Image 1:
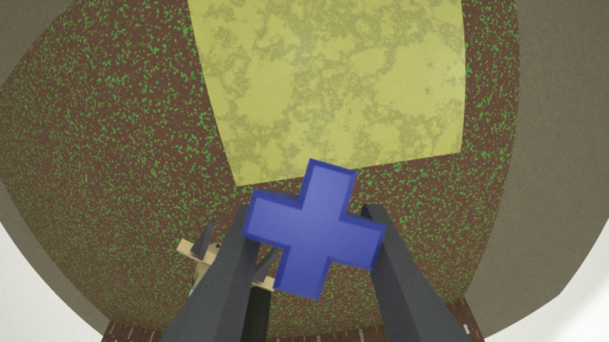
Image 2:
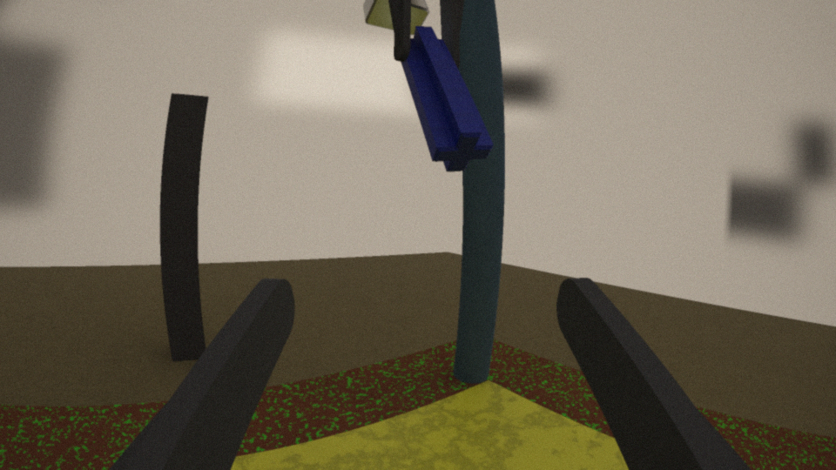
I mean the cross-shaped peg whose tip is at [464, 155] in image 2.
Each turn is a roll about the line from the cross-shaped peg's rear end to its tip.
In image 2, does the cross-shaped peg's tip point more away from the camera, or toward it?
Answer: toward

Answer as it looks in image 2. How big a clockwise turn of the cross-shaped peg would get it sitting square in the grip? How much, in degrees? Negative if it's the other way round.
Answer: +16

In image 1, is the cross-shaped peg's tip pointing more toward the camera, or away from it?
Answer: away
